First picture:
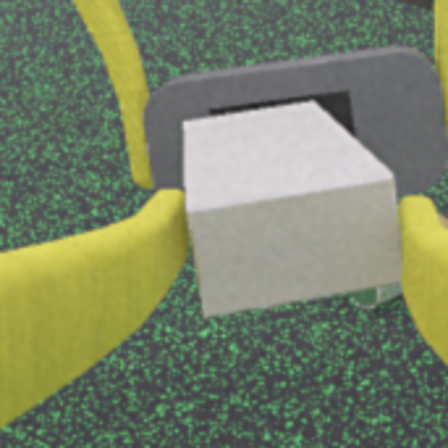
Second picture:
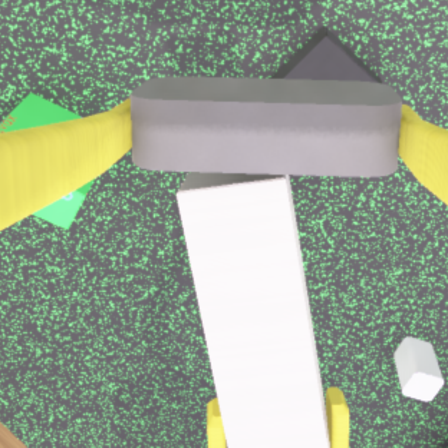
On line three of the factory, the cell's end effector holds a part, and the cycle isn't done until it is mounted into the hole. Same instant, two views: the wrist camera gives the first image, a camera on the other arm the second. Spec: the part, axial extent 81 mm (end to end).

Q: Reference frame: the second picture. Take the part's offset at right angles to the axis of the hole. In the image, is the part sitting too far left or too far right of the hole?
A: Left
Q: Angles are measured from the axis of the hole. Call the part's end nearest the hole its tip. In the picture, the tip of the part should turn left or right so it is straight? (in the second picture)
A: right
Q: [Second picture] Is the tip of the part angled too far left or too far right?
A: Too far left
